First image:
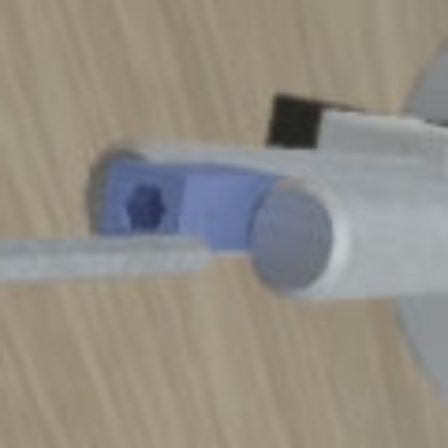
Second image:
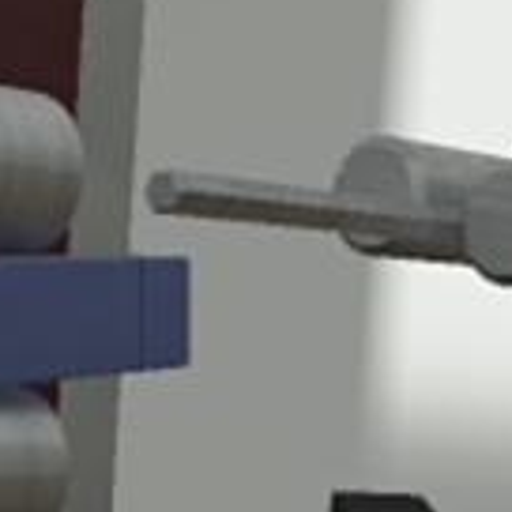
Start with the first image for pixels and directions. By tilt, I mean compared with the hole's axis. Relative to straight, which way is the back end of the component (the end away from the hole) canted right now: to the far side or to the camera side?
Far side
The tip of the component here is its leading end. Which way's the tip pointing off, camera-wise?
Toward the camera.
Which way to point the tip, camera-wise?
Away from the camera.
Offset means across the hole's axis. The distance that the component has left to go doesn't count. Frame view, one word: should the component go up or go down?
up
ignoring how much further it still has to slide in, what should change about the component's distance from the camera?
make it farther
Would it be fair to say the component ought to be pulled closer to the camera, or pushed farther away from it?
pushed
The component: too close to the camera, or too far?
Too close
